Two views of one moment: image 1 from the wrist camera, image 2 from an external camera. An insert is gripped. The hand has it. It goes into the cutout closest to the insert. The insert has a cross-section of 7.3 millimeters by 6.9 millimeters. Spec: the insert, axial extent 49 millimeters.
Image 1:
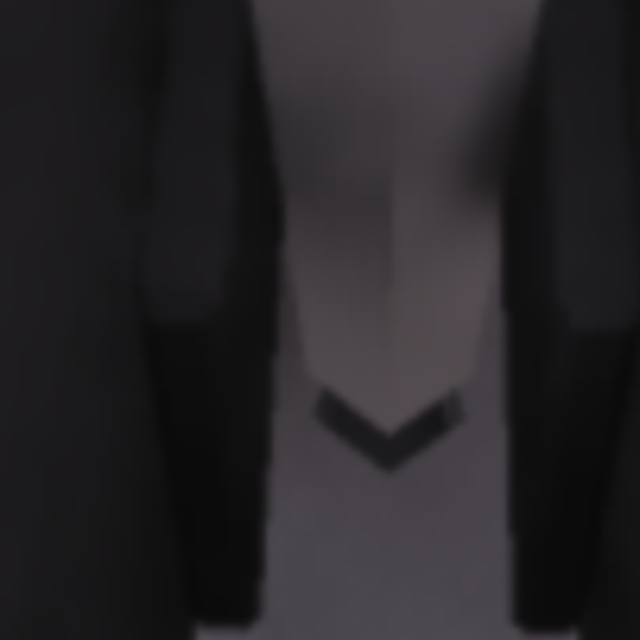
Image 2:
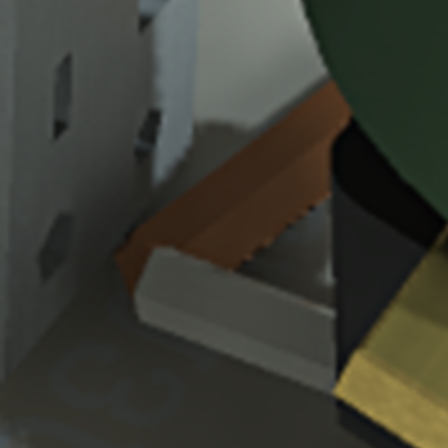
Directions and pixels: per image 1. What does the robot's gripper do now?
It's lined up and straight, so guide it straight in.

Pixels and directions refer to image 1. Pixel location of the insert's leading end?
(390, 347)

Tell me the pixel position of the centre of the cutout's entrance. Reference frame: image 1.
(389, 393)

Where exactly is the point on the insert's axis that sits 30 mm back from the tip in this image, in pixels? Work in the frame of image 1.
(393, 112)

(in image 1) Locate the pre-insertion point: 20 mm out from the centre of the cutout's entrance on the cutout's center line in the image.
(391, 288)

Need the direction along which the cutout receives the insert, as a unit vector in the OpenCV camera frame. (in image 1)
[0.00, 0.38, 0.93]

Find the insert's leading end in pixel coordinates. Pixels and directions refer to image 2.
(151, 280)

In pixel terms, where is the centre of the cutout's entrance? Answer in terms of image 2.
(56, 245)

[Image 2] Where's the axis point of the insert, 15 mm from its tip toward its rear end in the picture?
(298, 336)

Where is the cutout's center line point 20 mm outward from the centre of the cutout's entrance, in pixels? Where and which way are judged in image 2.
(249, 317)

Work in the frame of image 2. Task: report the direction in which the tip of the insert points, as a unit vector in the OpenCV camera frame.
[-0.89, -0.32, 0.32]

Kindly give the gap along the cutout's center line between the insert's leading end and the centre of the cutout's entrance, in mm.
9.9 mm

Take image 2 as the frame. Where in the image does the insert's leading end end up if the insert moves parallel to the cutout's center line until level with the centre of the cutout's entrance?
(56, 244)

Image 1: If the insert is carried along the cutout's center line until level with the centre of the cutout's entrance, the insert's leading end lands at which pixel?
(389, 393)
